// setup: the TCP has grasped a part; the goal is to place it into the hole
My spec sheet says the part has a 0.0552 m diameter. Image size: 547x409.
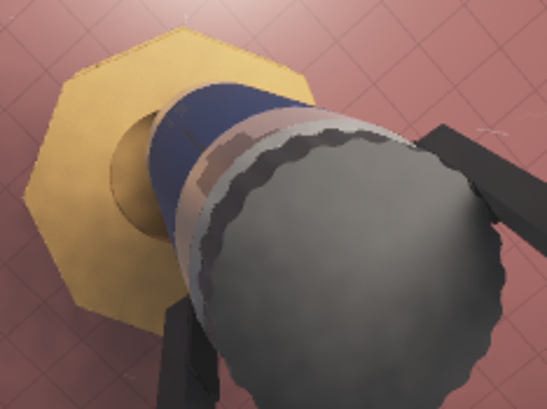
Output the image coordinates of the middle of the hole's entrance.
(180, 176)
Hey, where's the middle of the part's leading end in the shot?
(217, 151)
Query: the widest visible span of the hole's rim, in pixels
141
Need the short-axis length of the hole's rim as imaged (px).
135
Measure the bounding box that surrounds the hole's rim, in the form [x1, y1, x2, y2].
[110, 107, 249, 242]
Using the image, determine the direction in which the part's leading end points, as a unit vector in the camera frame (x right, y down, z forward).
[-0.11, -0.09, 0.99]
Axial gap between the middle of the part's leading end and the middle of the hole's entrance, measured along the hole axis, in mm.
Hard to tell at this size: about 0 to 20 mm. A closer look would help.
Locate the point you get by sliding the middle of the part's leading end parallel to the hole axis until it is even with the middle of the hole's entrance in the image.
(215, 146)
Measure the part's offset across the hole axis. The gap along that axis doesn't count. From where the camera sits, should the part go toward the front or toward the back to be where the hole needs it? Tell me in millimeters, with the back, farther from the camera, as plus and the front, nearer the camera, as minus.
+9.3 mm
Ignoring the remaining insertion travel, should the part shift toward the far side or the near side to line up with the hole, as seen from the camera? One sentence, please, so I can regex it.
It should shift toward the far side.
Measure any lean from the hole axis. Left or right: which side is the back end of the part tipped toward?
Right
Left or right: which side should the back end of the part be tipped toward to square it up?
Left
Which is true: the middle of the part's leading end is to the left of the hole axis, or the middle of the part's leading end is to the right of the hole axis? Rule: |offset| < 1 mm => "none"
Right
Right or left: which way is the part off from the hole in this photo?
It's off to the right.
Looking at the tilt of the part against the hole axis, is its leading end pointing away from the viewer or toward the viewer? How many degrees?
2° away
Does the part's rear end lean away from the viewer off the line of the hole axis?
No
